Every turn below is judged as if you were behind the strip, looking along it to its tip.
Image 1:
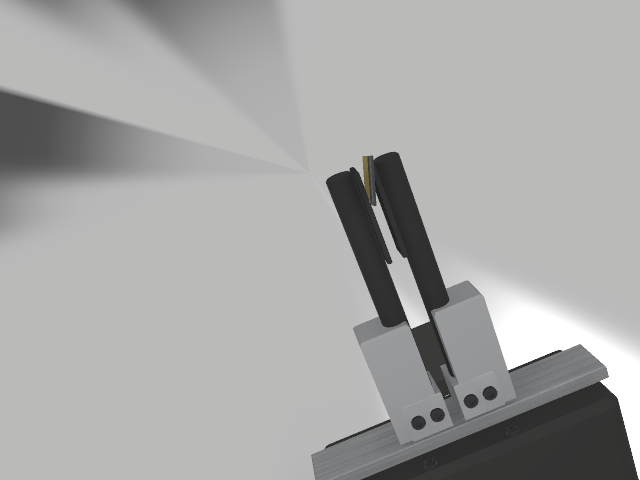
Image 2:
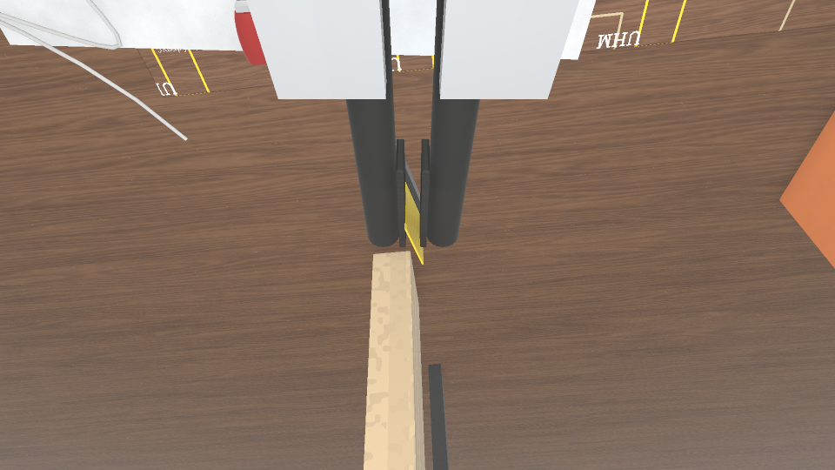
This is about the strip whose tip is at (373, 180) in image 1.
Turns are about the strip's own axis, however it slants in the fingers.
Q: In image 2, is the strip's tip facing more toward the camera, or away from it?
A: away
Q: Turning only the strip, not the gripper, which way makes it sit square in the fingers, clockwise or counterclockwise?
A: clockwise
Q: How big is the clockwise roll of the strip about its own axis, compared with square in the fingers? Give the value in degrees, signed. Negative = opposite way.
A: -18
